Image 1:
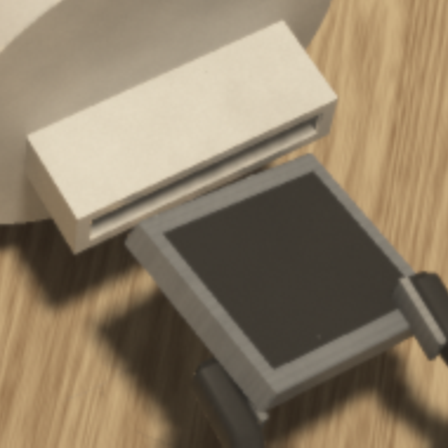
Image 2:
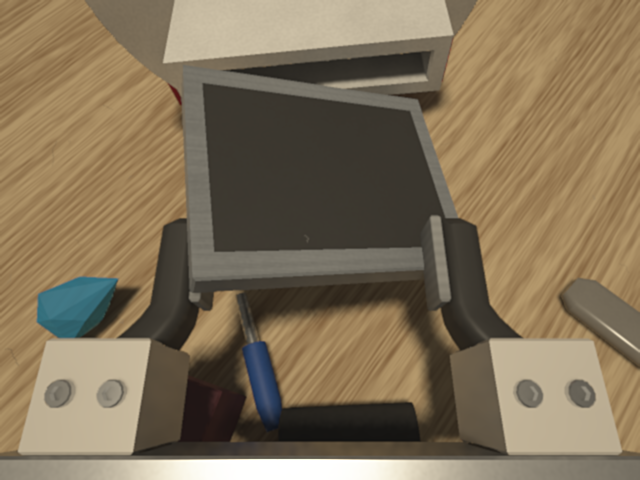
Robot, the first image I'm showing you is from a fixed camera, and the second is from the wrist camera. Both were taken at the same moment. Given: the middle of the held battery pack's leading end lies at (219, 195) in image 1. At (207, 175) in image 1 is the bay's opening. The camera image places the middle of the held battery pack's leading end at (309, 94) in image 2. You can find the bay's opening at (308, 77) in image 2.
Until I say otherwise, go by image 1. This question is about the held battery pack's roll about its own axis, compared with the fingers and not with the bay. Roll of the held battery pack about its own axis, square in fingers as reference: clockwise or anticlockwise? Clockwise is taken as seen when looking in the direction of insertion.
Clockwise

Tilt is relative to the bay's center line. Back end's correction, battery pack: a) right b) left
b

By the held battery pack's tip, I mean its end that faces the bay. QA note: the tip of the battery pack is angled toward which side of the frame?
Left
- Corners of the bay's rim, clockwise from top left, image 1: (93, 220), (320, 114), (316, 132), (91, 238)

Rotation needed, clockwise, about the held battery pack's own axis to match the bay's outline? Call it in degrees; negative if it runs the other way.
-25

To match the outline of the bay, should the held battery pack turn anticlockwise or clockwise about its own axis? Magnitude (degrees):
Anticlockwise, 25°
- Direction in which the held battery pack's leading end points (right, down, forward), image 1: [-0.58, -0.68, 0.45]

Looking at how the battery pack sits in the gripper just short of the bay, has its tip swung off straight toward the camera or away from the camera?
Its tip has swung 5° toward the camera.

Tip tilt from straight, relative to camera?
5° toward the camera.

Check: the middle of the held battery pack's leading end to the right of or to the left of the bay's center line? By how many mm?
0 mm
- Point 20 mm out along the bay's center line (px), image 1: (251, 243)
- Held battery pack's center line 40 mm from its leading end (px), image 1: (329, 326)
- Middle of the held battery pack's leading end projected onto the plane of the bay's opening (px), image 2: (308, 77)
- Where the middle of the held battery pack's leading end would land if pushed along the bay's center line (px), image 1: (206, 175)
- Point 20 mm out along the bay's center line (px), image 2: (310, 138)

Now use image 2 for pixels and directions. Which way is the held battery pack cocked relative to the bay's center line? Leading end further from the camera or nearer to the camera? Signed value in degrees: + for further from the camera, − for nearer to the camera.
-2

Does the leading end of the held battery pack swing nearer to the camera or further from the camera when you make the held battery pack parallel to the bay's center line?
Further
